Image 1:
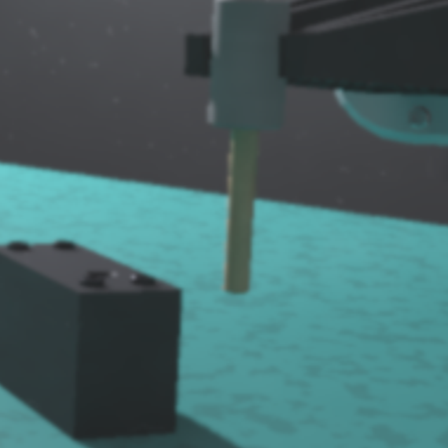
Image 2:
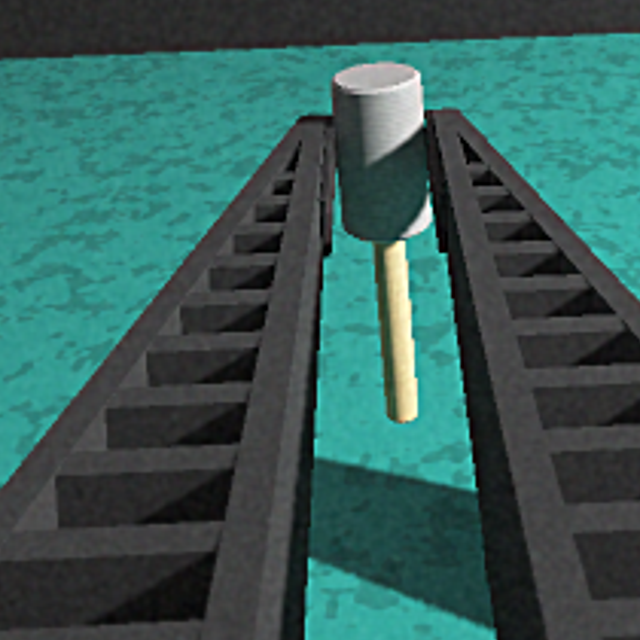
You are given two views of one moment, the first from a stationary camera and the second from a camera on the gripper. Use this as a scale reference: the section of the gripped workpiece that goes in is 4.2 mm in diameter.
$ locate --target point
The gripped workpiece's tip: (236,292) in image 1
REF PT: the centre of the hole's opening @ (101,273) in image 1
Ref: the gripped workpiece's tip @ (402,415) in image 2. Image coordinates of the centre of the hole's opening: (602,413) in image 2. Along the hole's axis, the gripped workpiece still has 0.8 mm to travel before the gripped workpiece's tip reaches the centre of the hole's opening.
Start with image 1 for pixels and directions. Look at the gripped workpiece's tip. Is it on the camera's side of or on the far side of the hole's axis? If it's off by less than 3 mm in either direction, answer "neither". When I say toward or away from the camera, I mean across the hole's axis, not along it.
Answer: Camera's side
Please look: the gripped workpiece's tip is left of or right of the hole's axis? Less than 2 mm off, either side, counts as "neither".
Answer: Right
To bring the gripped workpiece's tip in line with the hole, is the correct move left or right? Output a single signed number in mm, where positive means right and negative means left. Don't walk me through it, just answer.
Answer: -21.9
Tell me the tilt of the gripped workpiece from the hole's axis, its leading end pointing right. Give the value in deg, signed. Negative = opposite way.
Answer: 0
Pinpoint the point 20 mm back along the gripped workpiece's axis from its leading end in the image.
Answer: (243,166)
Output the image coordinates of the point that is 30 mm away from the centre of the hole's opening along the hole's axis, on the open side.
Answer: (109,95)
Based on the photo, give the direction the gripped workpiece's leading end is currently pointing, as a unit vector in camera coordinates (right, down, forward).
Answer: [-0.03, 0.99, 0.13]
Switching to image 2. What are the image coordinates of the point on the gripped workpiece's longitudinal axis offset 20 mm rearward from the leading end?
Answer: (390,271)
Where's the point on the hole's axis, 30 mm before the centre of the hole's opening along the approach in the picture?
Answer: (589,192)
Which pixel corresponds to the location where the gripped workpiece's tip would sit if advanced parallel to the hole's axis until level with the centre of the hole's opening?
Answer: (402,421)
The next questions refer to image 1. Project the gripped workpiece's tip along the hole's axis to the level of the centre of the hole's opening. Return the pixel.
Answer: (236,297)
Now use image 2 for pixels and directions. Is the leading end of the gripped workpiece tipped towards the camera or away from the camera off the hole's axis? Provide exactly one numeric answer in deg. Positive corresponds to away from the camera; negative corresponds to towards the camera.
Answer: 0
